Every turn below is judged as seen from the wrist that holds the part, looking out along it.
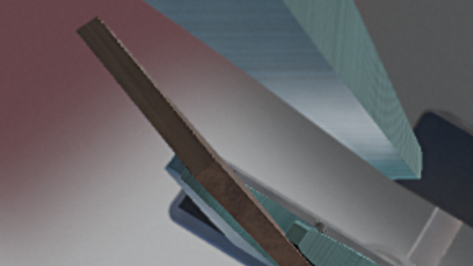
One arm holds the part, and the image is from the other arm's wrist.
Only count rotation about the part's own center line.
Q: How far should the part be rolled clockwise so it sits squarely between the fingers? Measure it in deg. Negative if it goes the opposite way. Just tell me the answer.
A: 18
